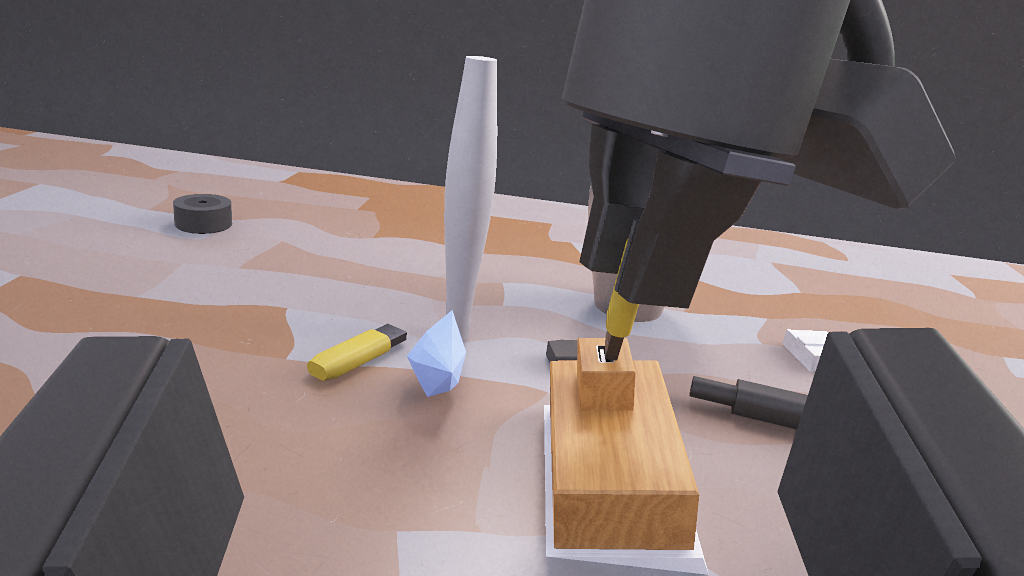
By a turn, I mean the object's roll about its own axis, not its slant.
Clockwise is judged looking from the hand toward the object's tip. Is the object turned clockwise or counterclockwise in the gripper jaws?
clockwise
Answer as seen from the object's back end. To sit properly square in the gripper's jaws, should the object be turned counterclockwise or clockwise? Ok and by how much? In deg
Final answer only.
25° counterclockwise
